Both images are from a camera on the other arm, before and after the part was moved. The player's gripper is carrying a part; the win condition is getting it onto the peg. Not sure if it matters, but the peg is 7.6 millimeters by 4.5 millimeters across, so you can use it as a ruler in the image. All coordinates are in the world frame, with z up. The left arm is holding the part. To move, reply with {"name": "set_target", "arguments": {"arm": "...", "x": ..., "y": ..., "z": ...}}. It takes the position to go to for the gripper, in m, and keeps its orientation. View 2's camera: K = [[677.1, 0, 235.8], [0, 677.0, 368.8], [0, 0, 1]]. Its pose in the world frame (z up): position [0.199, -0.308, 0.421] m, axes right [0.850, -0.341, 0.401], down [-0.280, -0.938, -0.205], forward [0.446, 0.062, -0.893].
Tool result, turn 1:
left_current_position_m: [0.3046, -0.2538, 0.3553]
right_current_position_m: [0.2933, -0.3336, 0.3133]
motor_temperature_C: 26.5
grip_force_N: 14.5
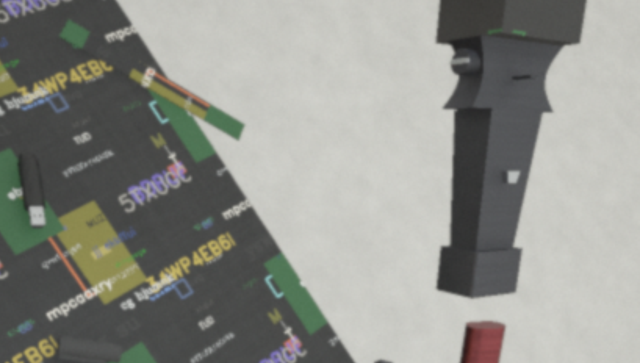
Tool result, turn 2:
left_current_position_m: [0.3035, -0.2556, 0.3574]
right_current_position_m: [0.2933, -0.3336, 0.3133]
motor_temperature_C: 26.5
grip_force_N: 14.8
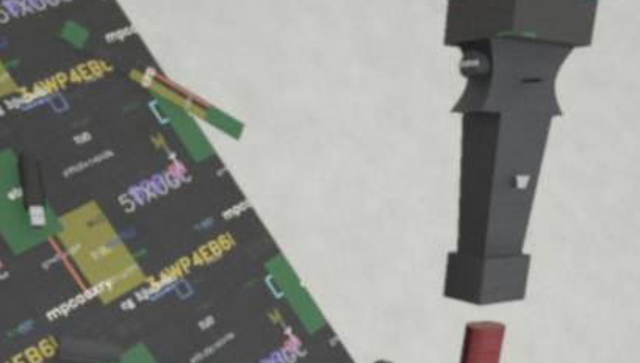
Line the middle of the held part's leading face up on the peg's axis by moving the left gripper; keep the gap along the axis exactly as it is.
{"name": "set_target", "arguments": {"arm": "left", "x": 0.3033, "y": -0.2564, "z": 0.3588}}

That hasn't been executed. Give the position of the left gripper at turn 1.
[0.3046, -0.2538, 0.3553]
